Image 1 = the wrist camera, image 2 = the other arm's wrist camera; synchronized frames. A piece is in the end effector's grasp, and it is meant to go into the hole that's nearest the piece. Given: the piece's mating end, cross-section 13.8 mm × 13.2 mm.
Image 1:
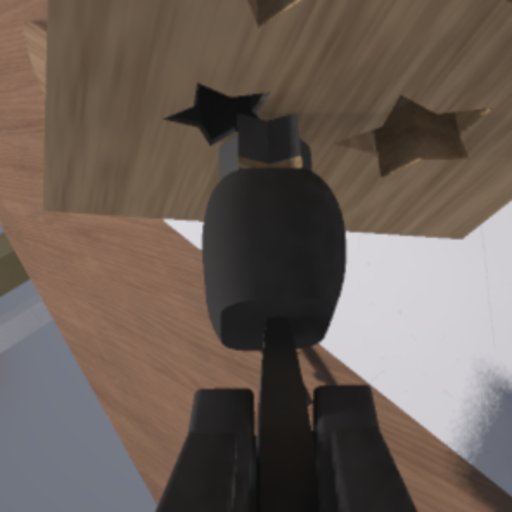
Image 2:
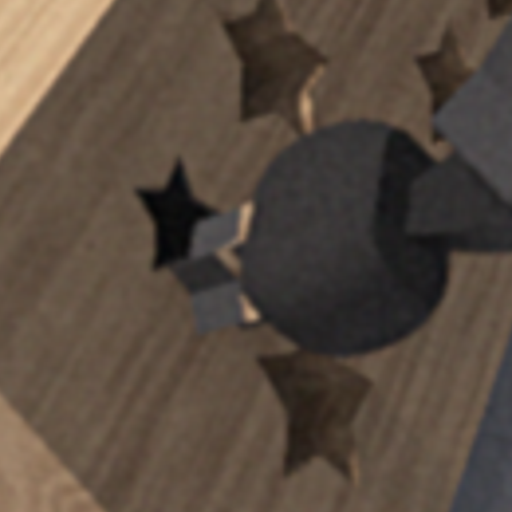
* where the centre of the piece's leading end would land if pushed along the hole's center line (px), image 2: (204, 285)

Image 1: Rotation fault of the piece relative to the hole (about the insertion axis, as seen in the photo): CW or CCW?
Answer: CCW

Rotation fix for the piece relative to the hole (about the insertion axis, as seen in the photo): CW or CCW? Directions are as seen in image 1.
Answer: CW
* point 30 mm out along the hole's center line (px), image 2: (388, 162)

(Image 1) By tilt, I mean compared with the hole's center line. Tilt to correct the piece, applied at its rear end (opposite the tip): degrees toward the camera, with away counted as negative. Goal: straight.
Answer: -3°
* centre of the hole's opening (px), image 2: (180, 223)
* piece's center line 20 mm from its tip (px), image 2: (344, 239)
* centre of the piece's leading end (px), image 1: (265, 136)

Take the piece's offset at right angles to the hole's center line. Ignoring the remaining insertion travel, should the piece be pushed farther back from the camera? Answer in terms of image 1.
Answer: No.

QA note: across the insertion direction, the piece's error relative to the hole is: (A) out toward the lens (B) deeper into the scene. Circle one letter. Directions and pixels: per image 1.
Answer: B
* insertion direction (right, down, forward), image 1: [-0.08, -0.89, 0.45]
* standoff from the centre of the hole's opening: 0.05 cm
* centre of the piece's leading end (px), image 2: (208, 284)
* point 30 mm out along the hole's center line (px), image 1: (229, 320)
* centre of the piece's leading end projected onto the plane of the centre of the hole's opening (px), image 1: (265, 133)
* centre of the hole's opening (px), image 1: (222, 115)

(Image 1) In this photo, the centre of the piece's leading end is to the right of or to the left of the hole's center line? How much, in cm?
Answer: 0.60 cm right

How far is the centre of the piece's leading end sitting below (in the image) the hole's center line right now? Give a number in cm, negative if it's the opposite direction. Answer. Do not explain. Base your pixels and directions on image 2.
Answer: 0.77

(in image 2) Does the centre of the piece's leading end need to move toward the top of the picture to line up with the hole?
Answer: yes
